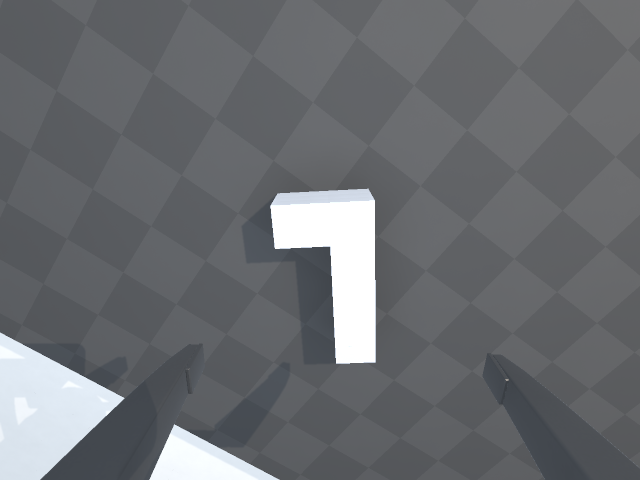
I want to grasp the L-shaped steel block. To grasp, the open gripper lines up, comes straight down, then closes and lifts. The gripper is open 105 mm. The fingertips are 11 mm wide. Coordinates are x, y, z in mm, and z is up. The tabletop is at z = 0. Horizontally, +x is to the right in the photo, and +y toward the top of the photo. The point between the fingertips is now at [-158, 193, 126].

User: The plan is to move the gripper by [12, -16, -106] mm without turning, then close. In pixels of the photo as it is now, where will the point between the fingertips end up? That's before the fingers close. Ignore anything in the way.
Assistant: [353, 276]

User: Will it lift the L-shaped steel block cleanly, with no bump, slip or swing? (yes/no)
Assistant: yes
